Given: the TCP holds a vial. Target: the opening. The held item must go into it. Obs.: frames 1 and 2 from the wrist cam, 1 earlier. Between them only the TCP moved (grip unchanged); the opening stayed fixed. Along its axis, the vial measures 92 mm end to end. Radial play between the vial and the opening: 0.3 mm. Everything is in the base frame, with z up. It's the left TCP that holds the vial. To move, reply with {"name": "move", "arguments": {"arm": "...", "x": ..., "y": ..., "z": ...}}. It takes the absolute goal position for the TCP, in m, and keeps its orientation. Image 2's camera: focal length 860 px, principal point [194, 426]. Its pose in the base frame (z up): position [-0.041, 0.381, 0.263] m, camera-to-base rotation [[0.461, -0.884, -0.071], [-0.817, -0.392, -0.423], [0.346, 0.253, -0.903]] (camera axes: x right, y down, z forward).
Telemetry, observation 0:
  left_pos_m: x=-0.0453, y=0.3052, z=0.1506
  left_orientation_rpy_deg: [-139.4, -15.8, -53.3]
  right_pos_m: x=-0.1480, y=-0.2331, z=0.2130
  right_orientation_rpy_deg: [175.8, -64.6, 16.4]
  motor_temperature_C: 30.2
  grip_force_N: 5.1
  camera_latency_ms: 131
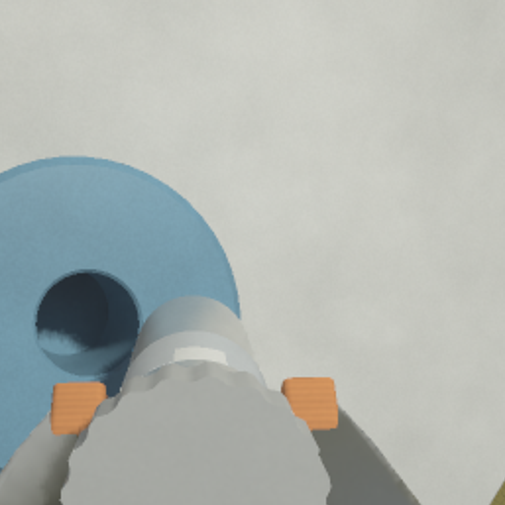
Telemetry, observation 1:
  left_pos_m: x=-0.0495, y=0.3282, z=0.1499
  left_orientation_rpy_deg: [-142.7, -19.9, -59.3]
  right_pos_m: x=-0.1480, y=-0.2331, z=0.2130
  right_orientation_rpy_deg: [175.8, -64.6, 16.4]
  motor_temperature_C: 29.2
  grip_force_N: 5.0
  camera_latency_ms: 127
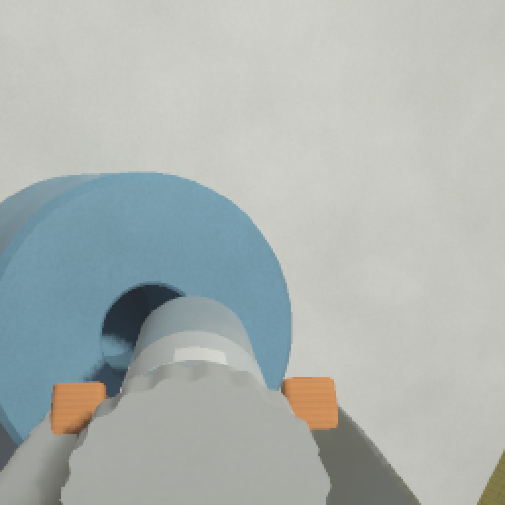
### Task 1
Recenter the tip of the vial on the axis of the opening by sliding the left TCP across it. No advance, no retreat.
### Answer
{"name": "move", "arguments": {"arm": "left", "x": -0.0507, "y": 0.3285, "z": 0.1499}}
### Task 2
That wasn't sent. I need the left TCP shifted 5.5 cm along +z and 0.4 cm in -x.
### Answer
{"name": "move", "arguments": {"arm": "left", "x": -0.0535, "y": 0.3282, "z": 0.2049}}
